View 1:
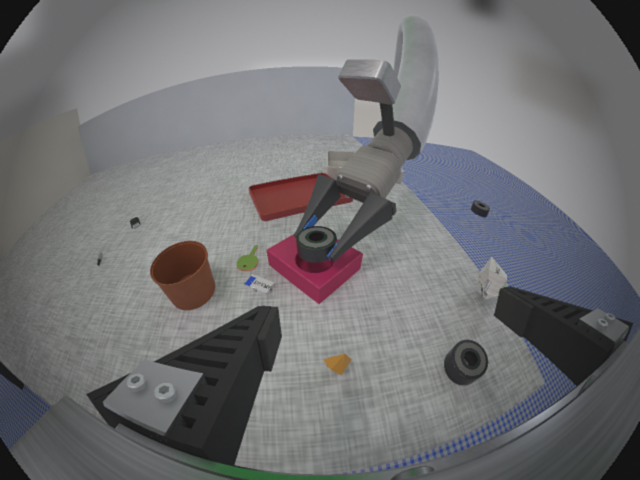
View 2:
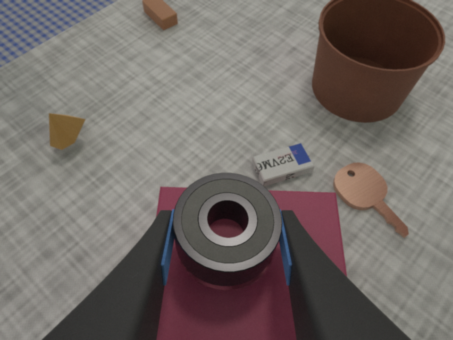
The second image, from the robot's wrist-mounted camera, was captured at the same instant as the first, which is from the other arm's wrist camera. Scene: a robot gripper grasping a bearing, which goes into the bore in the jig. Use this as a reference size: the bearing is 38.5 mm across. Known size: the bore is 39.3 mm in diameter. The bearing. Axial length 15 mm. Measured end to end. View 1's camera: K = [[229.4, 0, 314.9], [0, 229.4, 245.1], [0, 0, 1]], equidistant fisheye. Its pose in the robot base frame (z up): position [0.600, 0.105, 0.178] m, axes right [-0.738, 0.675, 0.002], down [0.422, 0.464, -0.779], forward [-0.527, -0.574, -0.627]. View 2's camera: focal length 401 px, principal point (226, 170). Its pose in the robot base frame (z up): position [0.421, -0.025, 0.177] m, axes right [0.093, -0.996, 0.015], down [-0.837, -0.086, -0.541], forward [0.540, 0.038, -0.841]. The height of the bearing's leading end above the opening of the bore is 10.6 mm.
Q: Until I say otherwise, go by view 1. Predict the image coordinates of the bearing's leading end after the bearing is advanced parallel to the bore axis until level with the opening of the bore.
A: (316, 257)
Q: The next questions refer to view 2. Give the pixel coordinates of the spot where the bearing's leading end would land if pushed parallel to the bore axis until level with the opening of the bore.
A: (224, 246)
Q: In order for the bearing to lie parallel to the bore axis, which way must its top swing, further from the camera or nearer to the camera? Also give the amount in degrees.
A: 0.0°
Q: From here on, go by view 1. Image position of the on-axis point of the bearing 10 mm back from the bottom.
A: (316, 241)
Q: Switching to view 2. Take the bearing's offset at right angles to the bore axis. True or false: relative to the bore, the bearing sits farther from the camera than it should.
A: False
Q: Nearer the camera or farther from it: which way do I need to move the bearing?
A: Farther from it.
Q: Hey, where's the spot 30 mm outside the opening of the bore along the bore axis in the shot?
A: (227, 207)
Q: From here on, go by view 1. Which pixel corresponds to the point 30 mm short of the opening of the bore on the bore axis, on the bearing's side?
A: (314, 234)
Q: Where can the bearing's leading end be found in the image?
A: (316, 249)
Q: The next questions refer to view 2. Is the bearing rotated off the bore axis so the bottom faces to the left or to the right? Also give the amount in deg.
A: 2.8° left
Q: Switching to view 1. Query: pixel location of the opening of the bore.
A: (314, 258)
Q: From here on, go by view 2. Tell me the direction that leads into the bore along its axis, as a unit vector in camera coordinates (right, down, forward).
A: [-0.01, 0.54, 0.84]
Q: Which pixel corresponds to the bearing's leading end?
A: (225, 236)
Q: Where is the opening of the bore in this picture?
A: (226, 241)
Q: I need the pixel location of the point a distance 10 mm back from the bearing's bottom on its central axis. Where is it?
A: (226, 225)
